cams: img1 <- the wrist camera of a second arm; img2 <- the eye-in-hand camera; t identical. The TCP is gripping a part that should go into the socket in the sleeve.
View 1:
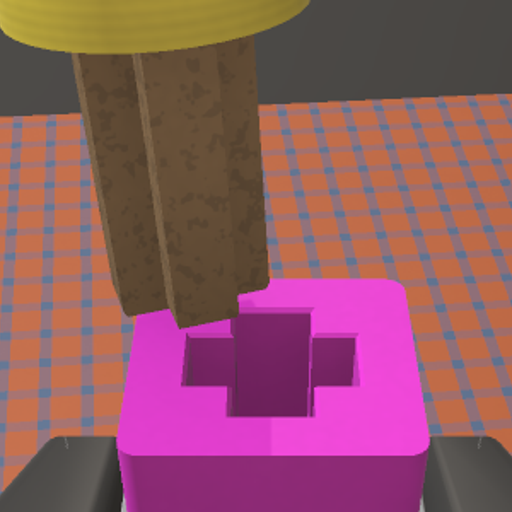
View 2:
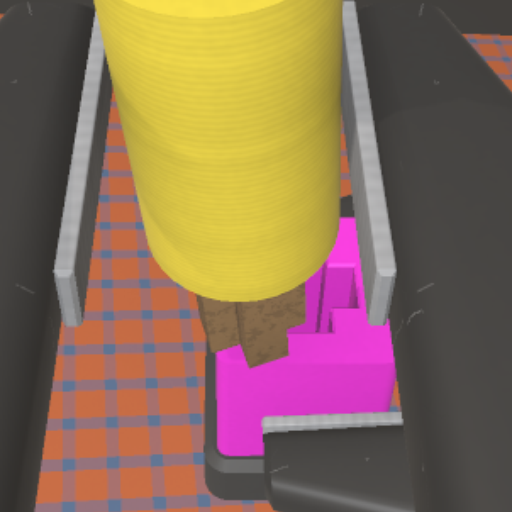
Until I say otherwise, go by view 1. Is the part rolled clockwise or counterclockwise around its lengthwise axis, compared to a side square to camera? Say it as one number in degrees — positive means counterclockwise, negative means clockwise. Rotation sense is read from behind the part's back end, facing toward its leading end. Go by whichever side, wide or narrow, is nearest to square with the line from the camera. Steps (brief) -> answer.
Across its leading end, its midline runs from (122, 303) to (257, 276)
Square to the camera, that would run from (121, 297) to (260, 282)
So it's rolled about 10° counterclockwise
Final answer: 10

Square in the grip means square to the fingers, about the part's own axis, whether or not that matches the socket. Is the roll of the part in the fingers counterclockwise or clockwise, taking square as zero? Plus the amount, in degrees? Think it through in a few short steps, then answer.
Across its leading end, its midline runs from (122, 303) to (257, 276)
Square in the fingers, that would run from (121, 292) to (260, 286)
So it's rolled about 17° counterclockwise
Final answer: counterclockwise, 17 degrees

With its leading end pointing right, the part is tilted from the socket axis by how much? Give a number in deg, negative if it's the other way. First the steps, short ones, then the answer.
Leading end at (191, 289)
10 mm back along its center line: (173, 142)
If it were straight, that would be at (181, 147)
The difference has a component of 8.5 px left
At about 16.56 px/mm, that's 8.5 / 16.56 = 0.5 mm
Its back end leans asin(0.5 / 10) = 3° that way, so its leading end points right
Final answer: 3

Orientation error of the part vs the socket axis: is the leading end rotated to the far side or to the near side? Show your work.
If it were straight, the part would be seen about 57° from end-on
It's seen about 62° from end-on
Its back end leans 62 - 57 = 5° to the far side, so its leading end points to the near side
Final answer: near side

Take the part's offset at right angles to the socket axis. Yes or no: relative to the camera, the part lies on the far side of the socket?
Yes

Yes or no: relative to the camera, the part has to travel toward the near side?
Yes

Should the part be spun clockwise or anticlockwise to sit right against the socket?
clockwise

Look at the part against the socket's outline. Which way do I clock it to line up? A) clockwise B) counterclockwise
A

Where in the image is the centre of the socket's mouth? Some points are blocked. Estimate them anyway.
(273, 358)

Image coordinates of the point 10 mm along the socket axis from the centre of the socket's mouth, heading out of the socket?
(273, 218)

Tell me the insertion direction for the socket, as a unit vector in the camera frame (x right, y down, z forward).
[0.00, 0.70, 0.72]

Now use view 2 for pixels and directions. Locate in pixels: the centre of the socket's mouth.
(304, 285)

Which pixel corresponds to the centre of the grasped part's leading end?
(253, 322)

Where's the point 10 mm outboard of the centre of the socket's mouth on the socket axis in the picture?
(309, 225)

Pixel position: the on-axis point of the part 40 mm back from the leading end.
(222, 29)

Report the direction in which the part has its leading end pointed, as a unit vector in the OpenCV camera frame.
[0.06, 0.70, 0.71]

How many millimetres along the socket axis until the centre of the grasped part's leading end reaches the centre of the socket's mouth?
1.6 mm

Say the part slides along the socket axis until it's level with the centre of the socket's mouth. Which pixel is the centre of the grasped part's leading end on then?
(252, 331)

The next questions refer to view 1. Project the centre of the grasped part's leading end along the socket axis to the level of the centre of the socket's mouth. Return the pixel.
(192, 309)

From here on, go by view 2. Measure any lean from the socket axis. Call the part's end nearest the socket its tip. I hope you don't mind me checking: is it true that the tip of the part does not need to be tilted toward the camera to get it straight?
No

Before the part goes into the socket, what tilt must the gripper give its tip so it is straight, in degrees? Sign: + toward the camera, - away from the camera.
+4°
